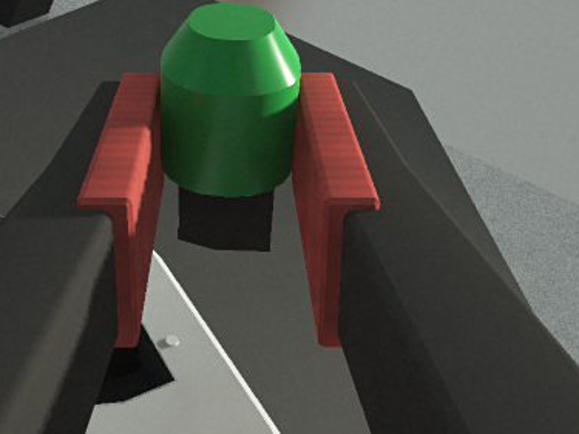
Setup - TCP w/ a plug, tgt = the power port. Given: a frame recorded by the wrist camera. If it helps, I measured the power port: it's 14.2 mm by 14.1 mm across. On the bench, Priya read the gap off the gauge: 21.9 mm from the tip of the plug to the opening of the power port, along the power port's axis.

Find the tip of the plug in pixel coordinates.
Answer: (223, 221)
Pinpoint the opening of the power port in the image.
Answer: (114, 364)
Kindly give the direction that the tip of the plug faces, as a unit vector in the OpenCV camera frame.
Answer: [-0.04, 0.91, 0.40]
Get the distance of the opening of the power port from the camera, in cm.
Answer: 13.3 cm
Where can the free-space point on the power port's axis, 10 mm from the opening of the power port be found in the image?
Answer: (113, 315)
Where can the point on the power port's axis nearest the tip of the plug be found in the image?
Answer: (111, 253)
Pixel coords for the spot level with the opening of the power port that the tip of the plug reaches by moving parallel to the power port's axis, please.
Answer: (219, 328)
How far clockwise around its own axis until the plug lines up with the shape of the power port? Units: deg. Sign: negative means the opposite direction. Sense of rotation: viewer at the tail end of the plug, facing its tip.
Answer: -29
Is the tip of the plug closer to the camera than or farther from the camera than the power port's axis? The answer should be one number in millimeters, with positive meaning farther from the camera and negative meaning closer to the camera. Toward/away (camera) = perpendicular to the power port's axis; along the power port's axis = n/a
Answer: 7
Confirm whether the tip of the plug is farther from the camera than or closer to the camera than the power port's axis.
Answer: Farther
